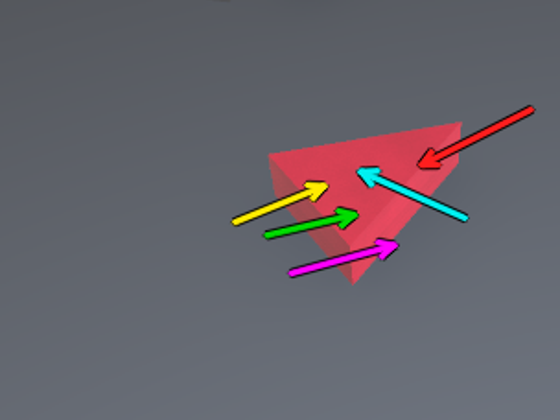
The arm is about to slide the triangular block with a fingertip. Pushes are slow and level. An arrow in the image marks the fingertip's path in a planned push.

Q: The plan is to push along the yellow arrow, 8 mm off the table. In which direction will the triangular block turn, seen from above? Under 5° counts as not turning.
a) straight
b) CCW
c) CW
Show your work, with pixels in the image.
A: The push goes from (235, 222) to (323, 186).
In the image, it goes mostly right.
The center of mass is at (362, 192).
The push's line passes above the center of mass.
Pushing right, above the center of mass, turns it clockwise.
Answer: c
